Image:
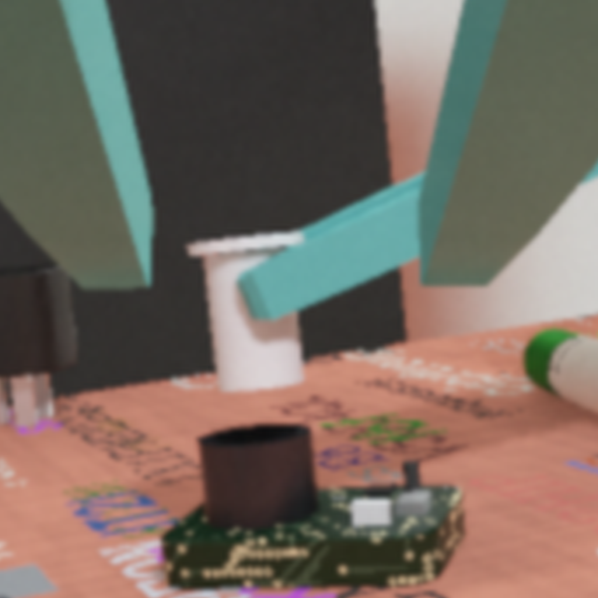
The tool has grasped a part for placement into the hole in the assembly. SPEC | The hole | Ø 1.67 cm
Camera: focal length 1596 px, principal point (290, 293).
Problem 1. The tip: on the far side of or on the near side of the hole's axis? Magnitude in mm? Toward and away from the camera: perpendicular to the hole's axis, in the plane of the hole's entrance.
Hard to tell from this view: somewhere between 8.0 mm to the near side and 7.0 mm to the far side. A closer look or another angle would help.

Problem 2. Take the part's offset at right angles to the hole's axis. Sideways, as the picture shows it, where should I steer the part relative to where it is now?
Further left

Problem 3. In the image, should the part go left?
Yes

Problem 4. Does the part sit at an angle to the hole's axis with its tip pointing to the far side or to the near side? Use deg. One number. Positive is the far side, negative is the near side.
-5

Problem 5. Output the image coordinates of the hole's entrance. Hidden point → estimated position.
(254, 434)

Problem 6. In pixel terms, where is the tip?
(261, 385)

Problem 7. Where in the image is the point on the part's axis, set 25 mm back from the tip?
(247, 253)

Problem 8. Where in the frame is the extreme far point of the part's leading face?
(260, 382)

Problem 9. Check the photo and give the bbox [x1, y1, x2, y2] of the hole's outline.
[211, 425, 297, 444]

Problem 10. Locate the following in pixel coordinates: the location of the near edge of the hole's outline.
(255, 442)

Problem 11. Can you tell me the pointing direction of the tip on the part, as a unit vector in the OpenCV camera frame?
[0.11, 0.99, 0.02]

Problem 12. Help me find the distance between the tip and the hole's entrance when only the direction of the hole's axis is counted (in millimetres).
10.0 mm

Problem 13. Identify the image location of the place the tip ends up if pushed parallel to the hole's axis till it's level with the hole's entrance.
(266, 437)
